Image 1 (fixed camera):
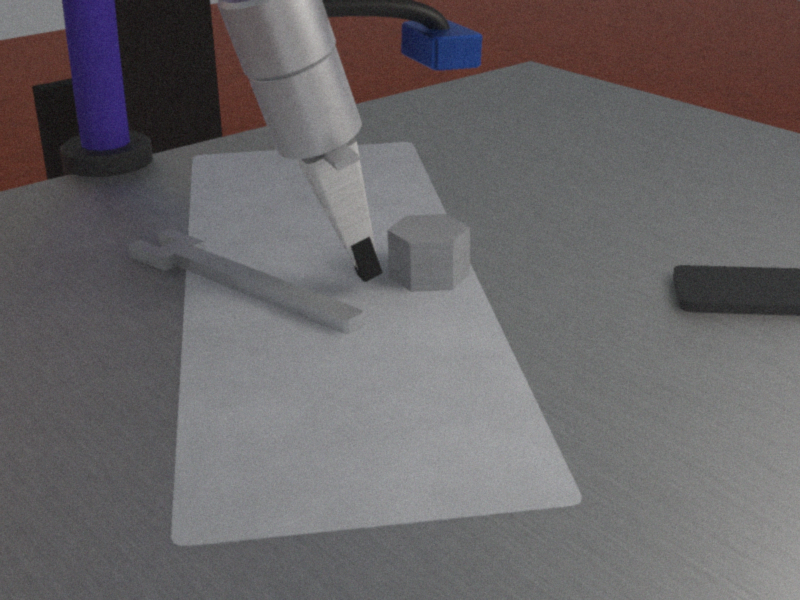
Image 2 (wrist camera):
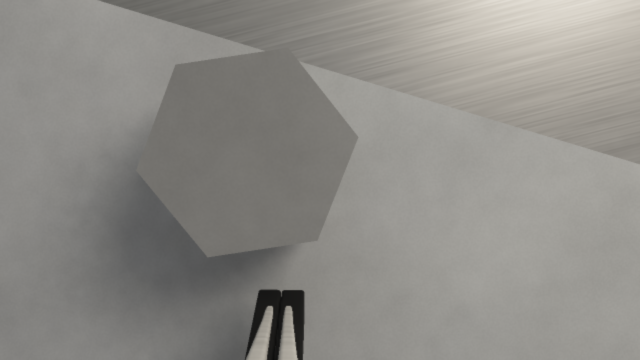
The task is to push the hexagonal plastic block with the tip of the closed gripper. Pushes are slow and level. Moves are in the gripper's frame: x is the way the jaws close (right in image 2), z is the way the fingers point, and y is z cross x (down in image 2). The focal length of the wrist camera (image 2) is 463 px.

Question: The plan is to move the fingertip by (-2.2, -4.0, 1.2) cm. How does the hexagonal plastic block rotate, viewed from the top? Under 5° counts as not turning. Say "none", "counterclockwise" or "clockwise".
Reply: clockwise
